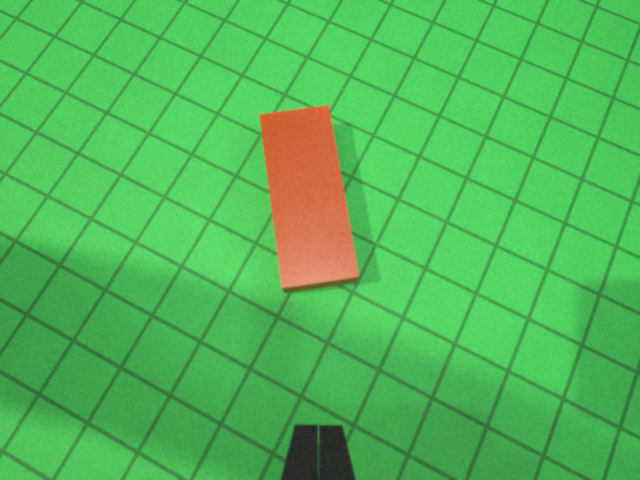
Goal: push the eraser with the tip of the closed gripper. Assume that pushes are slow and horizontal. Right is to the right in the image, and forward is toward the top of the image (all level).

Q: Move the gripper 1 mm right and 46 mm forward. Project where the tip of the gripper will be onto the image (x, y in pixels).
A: (323, 274)

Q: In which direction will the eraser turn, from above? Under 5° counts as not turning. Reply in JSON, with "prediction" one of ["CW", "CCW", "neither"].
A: {"prediction": "neither"}

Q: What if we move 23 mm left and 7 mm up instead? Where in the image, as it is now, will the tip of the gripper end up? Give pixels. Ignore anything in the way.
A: (229, 448)

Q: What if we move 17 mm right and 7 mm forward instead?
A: (379, 412)
